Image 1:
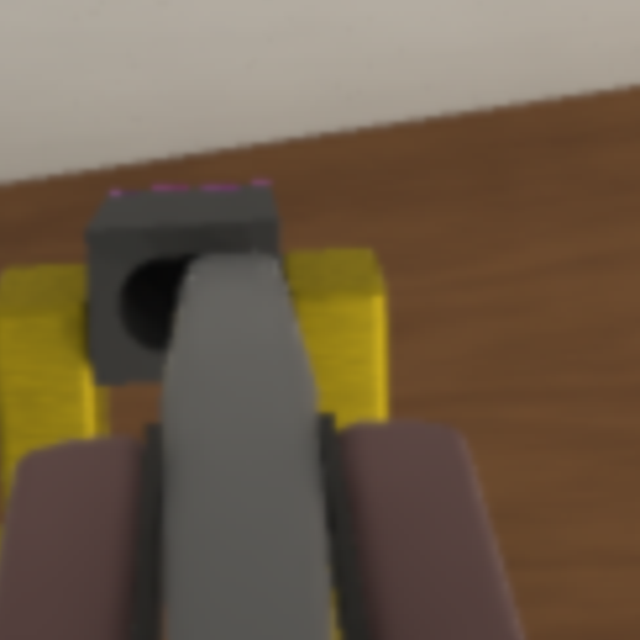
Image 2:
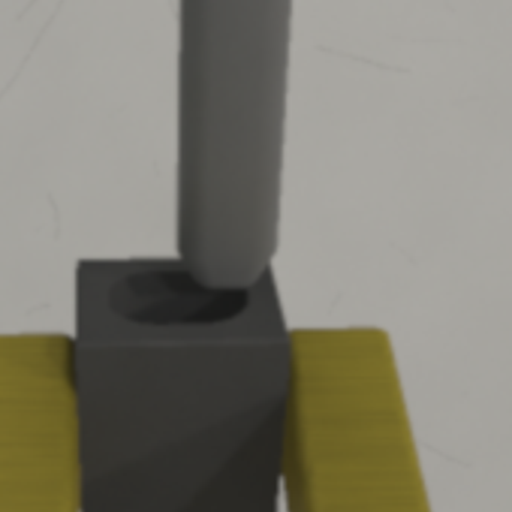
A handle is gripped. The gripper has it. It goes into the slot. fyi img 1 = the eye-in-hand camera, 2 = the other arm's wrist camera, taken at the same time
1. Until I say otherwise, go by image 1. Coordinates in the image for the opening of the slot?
[186, 303]
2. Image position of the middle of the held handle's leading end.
[233, 277]
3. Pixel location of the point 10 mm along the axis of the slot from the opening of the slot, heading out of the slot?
[184, 321]
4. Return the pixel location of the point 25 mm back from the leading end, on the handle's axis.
[235, 313]
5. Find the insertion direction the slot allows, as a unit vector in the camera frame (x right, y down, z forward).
[-0.04, 0.03, 1.00]
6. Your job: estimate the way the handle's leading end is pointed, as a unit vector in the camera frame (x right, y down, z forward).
[-0.03, 0.07, 1.00]
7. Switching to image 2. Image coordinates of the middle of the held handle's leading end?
[225, 278]
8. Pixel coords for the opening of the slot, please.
[177, 296]
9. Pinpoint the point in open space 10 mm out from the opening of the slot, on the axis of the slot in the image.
[179, 217]
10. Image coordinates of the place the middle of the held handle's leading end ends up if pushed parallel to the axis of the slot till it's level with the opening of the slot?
[225, 282]
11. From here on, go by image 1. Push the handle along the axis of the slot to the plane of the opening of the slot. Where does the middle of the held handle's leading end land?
[233, 277]
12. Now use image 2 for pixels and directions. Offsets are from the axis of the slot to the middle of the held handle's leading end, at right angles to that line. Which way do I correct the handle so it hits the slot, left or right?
left
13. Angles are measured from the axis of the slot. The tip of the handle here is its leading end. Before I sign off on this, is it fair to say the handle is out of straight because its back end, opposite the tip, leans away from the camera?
Yes
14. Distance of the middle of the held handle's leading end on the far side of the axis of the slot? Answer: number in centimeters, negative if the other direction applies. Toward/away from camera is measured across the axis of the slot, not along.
0.3
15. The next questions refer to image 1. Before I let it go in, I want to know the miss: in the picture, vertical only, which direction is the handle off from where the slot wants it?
Up
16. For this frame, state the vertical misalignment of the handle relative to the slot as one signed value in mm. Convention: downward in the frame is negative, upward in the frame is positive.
+3 mm
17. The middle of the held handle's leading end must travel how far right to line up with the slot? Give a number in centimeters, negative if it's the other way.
-0.5
